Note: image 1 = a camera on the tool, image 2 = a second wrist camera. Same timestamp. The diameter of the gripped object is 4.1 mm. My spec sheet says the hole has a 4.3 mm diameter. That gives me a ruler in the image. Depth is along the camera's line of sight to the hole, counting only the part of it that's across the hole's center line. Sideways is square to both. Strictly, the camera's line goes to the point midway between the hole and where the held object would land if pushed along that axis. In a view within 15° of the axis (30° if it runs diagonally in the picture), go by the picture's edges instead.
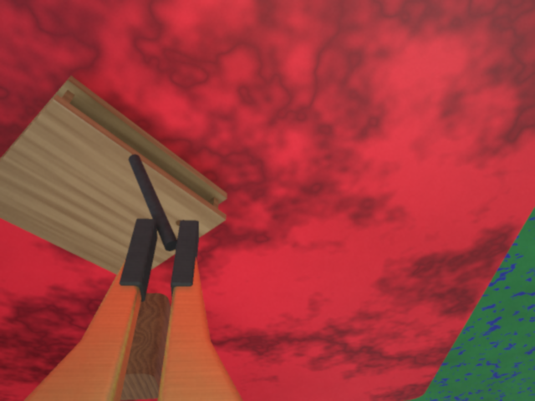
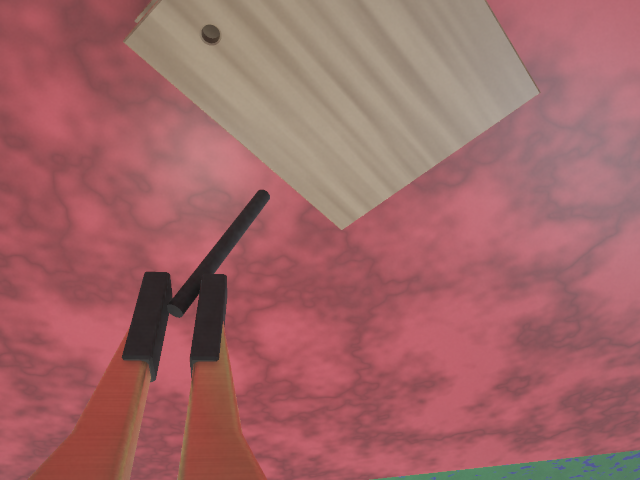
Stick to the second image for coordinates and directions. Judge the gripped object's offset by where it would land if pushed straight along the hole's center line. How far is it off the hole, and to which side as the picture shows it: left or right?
16.5 mm to the right
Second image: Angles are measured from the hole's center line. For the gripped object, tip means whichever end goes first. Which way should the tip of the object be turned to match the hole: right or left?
Left
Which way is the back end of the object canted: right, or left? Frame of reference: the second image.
It's canted left.
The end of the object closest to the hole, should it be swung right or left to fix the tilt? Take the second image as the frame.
It should be swung left.
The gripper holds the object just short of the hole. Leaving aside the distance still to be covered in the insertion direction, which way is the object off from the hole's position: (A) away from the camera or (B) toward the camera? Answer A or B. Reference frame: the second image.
A
